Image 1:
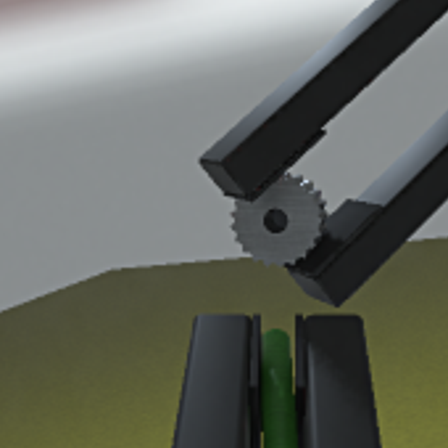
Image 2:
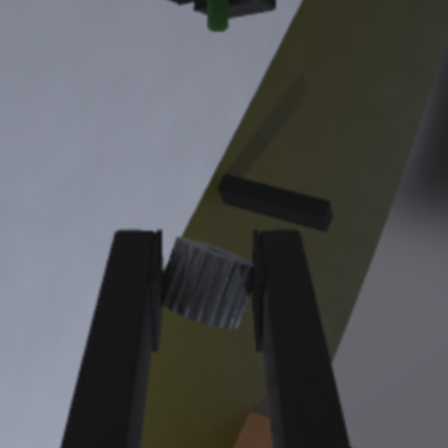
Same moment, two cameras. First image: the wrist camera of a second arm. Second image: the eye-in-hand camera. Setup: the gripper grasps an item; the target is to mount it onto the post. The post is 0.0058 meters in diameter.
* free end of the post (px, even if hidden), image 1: (275, 339)
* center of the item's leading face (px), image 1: (275, 220)
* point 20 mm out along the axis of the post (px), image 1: (273, 294)
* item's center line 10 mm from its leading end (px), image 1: (281, 217)
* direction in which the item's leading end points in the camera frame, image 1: [-0.14, 0.02, -0.99]
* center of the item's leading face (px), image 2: (218, 251)
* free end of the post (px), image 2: (217, 30)
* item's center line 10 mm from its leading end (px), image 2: (205, 288)
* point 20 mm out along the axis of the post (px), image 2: (218, 104)
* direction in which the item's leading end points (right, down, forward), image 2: [0.34, -0.94, 0.09]
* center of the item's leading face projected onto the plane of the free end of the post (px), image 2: (218, 28)
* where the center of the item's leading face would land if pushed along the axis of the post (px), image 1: (282, 334)

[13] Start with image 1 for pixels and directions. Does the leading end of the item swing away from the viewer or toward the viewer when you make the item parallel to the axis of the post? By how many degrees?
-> 18° away

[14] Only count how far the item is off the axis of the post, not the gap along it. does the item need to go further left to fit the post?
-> yes

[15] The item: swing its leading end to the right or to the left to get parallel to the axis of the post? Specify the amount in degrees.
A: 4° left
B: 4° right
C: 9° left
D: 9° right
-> D

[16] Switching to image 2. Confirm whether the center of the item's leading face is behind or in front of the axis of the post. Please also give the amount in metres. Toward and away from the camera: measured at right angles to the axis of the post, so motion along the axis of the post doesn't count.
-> 0.0018 m in front

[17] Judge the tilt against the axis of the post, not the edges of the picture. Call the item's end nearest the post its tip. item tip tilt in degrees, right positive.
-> 20

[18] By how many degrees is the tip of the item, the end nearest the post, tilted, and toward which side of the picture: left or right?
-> 20° to the right
